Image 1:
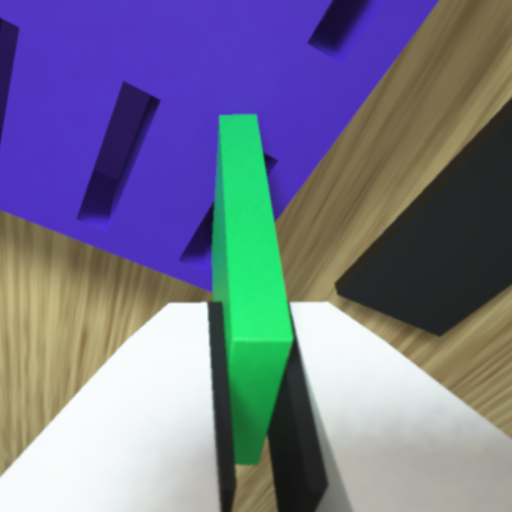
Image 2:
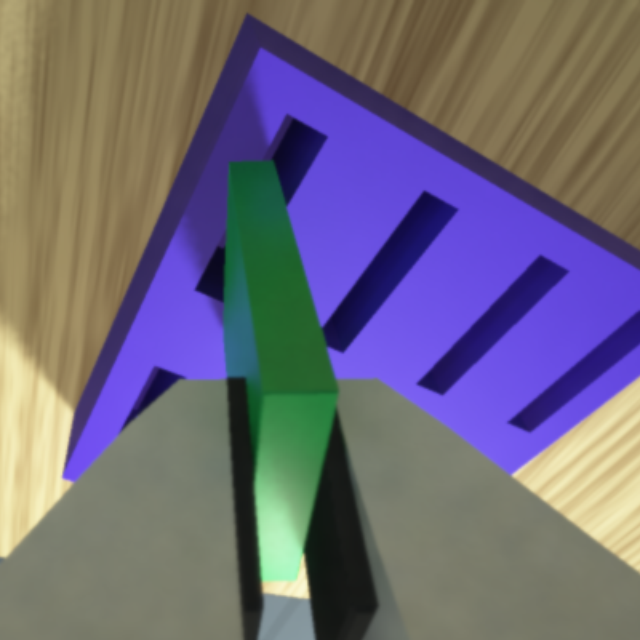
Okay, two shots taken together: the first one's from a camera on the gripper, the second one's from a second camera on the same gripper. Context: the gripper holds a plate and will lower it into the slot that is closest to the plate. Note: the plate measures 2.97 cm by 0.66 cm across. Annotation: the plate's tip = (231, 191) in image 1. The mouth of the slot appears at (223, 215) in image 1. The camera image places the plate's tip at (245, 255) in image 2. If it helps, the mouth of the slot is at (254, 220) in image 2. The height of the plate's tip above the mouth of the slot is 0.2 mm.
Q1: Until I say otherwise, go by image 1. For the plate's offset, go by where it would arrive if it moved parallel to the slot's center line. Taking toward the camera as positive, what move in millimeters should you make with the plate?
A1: -5.5 mm
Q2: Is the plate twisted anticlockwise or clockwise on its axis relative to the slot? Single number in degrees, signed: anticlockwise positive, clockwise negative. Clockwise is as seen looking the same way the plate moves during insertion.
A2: 26
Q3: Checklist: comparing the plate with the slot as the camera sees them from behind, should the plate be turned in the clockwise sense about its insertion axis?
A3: Yes
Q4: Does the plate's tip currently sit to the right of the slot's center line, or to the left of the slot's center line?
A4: Right
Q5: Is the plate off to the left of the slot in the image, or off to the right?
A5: It's off to the right.
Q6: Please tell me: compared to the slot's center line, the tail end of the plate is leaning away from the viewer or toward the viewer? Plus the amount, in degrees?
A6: 0°
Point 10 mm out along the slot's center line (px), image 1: (224, 244)
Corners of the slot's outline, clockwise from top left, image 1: (247, 144), (278, 160), (204, 271), (178, 260)
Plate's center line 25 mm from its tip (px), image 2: (258, 341)
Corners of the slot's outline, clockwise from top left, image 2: (286, 113), (328, 136), (229, 305), (193, 290)
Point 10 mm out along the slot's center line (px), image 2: (260, 250)
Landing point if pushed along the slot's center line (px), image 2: (244, 255)
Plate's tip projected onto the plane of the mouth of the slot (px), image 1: (231, 190)
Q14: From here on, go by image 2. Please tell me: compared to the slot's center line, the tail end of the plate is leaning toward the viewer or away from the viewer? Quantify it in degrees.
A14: 0°
